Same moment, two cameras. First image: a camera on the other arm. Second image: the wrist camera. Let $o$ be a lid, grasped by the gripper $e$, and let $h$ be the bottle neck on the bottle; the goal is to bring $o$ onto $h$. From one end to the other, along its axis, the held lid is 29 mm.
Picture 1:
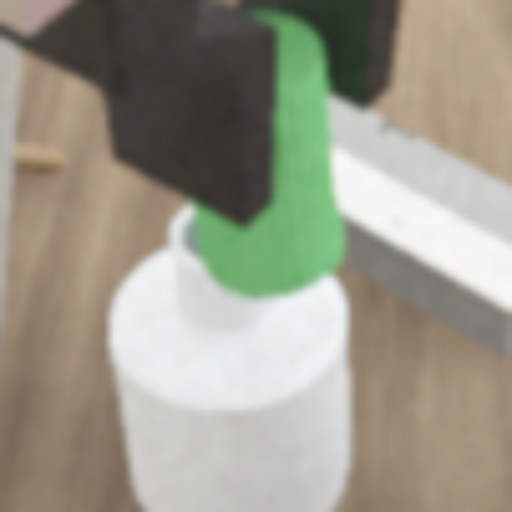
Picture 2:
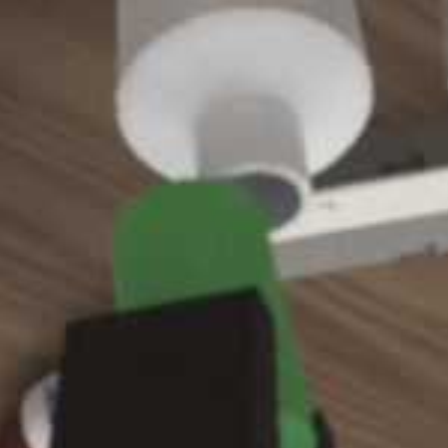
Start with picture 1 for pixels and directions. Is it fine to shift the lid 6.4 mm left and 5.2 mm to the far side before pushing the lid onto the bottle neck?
No. Swing the lid's back end 4.2 degrees right and 2.8 degrees to the near side, pivoting on its leading end. Then make that move, and push it straight on.
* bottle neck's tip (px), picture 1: [220, 233]
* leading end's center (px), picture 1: [272, 250]
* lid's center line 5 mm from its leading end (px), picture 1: [267, 220]
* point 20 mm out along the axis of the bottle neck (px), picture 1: [210, 112]
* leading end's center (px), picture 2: [188, 231]
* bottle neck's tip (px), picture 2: [255, 204]
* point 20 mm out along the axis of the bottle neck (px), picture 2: [271, 353]
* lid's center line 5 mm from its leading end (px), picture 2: [193, 265]
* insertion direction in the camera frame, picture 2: [-0.05, -0.69, 0.72]
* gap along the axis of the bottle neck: 1.5 mm
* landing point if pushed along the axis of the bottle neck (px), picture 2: [187, 221]
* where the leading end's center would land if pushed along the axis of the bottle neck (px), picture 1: [273, 259]
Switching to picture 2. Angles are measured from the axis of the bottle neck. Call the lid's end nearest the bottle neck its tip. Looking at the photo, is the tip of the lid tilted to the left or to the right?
To the left.
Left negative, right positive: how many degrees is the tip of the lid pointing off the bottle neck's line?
-4.7°
